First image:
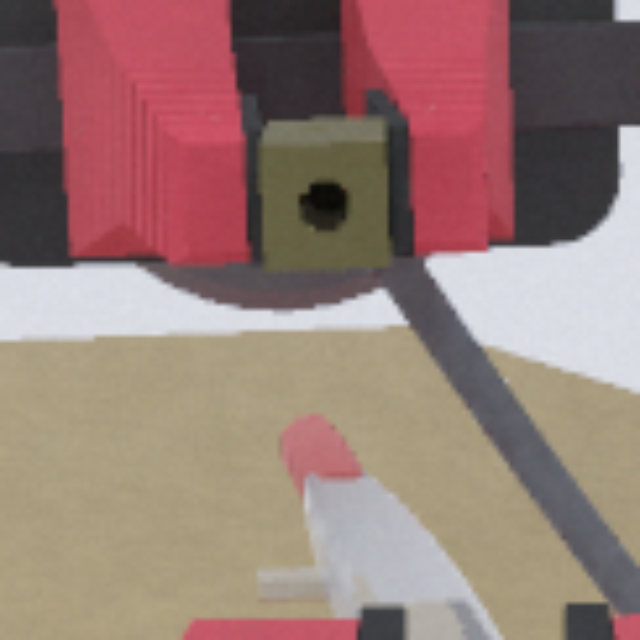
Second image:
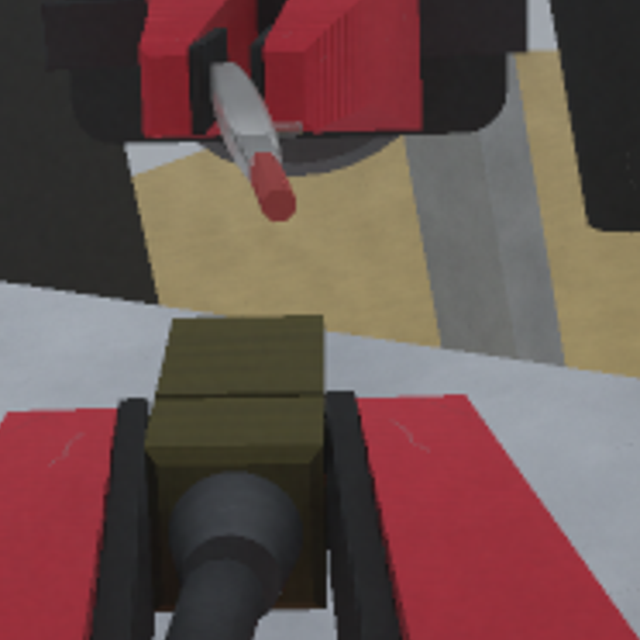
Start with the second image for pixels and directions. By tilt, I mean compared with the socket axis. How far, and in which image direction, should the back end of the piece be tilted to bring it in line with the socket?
7° to the right
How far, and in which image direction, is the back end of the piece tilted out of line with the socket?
7° to the left
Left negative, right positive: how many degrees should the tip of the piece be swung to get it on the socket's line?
-7°
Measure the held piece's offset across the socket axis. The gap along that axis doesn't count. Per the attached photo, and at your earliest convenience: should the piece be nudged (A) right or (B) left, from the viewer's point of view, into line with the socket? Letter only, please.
B
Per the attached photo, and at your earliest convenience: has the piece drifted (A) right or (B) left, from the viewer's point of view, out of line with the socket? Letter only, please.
A
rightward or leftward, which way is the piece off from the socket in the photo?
rightward
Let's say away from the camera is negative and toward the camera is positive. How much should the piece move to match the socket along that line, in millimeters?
+6.1 mm
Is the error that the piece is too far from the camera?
Yes
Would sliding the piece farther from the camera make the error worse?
Yes
